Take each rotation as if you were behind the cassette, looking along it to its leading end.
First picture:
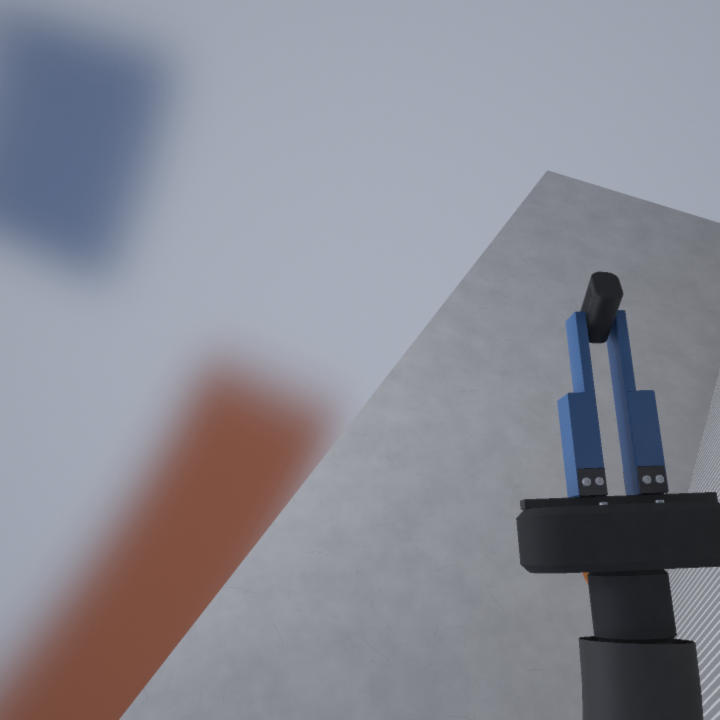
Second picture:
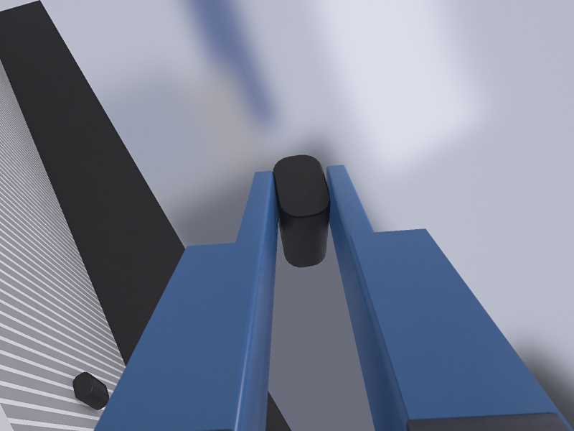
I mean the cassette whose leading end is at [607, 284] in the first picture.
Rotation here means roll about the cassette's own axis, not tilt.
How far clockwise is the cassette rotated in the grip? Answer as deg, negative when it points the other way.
-7
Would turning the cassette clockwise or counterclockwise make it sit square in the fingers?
clockwise
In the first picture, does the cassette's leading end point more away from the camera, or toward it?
toward
